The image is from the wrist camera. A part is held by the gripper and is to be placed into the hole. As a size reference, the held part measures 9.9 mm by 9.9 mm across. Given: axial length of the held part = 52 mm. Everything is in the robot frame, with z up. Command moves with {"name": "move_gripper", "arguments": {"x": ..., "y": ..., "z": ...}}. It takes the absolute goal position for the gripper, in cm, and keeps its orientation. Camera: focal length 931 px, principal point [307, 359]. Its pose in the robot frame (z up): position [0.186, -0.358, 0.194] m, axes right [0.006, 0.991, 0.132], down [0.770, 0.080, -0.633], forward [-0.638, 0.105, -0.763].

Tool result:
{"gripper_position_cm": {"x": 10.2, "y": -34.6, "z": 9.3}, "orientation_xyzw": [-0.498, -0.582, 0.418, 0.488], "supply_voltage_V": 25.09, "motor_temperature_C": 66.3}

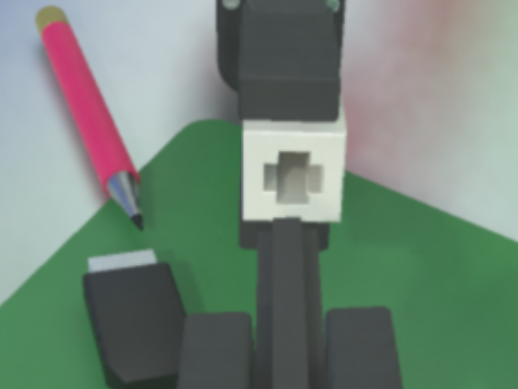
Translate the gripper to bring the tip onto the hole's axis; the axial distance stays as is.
{"name": "move_gripper", "arguments": {"x": 10.2, "y": -34.5, "z": 9.2}}

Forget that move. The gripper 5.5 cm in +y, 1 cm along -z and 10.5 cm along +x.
{"name": "move_gripper", "arguments": {"x": 20.7, "y": -29.1, "z": 8.3}}
